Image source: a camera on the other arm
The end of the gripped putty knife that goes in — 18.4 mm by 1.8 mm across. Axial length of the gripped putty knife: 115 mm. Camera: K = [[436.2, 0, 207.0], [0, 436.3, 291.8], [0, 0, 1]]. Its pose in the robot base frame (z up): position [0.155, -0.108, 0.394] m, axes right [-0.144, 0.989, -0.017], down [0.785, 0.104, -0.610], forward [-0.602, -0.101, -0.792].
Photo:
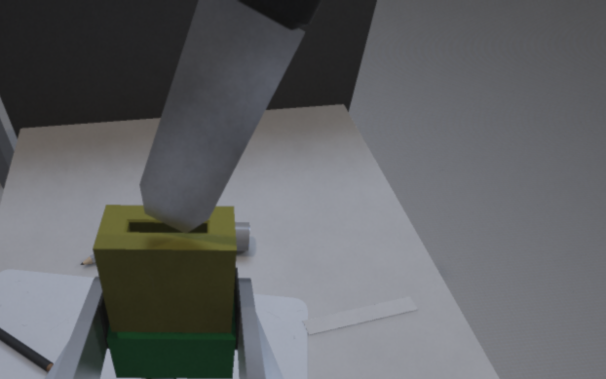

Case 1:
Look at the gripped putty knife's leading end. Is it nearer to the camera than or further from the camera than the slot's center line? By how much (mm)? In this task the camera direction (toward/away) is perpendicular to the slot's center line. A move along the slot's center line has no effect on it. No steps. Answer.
Nearer, 3 mm
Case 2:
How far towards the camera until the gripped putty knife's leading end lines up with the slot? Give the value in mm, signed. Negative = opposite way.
-3
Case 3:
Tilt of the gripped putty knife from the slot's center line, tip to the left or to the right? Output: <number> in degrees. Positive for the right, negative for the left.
-19.7
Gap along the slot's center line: 4 mm
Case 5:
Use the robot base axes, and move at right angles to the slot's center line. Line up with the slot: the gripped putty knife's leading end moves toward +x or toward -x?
-x
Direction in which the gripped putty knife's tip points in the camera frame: [-0.36, 0.57, 0.74]
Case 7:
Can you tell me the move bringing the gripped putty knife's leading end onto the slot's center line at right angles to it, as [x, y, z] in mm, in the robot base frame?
[-3.4, -0.6, -0.4]
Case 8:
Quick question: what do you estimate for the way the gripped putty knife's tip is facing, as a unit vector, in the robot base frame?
[0.06, -0.37, -0.93]
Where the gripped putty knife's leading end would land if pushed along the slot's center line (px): [167, 234]
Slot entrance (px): [167, 226]
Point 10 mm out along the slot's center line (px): [165, 193]
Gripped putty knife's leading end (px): [166, 222]
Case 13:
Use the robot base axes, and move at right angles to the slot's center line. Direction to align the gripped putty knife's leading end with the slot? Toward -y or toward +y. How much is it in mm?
-y, 1 mm
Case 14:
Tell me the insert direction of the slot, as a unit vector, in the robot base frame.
[0.13, -0.01, -0.99]
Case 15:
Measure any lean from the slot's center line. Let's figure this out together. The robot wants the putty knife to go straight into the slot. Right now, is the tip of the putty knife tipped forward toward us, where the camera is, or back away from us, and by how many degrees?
Back away from us, 9.3 degrees.
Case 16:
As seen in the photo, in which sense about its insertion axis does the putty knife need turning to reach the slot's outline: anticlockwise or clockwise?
anticlockwise
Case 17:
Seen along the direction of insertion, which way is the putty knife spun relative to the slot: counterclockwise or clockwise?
It's spun clockwise.
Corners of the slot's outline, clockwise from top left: [128, 220], [207, 221], [207, 232], [126, 231]
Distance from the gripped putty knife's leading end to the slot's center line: 3 mm
